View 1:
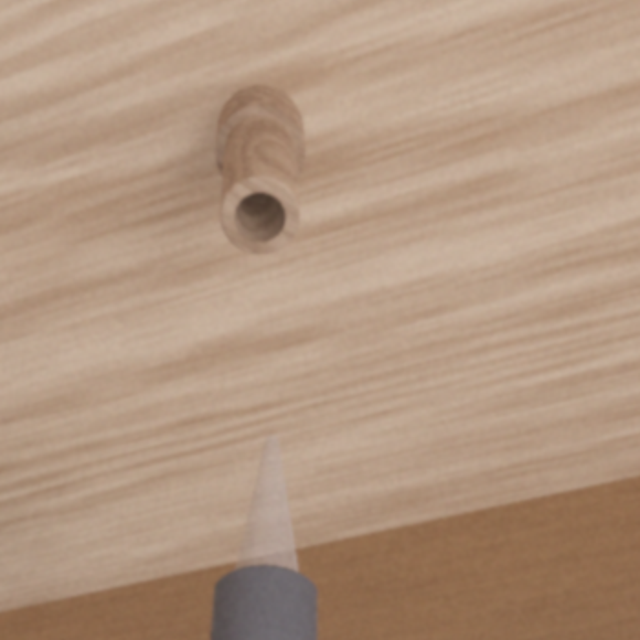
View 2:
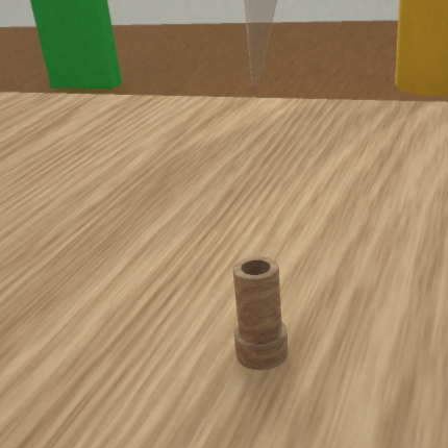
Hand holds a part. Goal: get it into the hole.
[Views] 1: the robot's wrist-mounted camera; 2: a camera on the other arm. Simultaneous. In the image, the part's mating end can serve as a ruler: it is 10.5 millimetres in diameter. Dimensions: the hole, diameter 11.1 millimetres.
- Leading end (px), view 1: (271, 438)
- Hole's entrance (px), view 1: (260, 217)
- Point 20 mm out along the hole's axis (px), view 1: (259, 269)
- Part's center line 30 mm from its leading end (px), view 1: (265, 596)
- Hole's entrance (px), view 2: (255, 267)
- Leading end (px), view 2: (255, 84)
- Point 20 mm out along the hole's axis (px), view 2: (252, 218)
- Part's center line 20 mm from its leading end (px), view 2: (259, 18)
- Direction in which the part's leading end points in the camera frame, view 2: [-0.05, 0.75, 0.66]
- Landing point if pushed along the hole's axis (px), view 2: (266, 267)
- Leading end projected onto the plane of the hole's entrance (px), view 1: (269, 233)
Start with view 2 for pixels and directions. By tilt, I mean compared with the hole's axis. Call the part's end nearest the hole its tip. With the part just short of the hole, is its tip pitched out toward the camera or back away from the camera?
Back away from the camera
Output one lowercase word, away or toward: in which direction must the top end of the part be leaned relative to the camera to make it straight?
away
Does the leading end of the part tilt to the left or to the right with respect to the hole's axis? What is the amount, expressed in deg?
Left, 7°
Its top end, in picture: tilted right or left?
right
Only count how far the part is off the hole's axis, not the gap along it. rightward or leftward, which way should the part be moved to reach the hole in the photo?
leftward
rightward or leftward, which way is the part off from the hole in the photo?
rightward
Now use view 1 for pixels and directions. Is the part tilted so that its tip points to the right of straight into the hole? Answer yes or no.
yes
